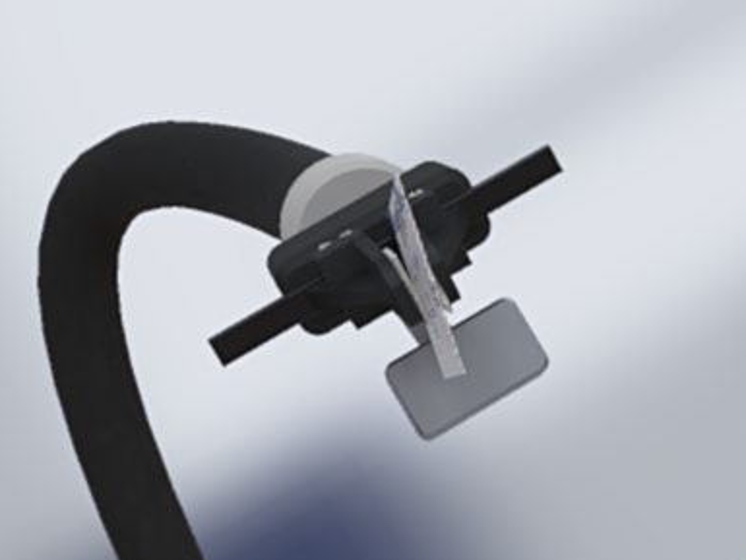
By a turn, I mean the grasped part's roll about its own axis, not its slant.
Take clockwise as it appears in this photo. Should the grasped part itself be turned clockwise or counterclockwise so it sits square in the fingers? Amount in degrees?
Counterclockwise, 11.6°
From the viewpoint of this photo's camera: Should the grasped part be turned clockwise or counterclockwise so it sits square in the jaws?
Counterclockwise
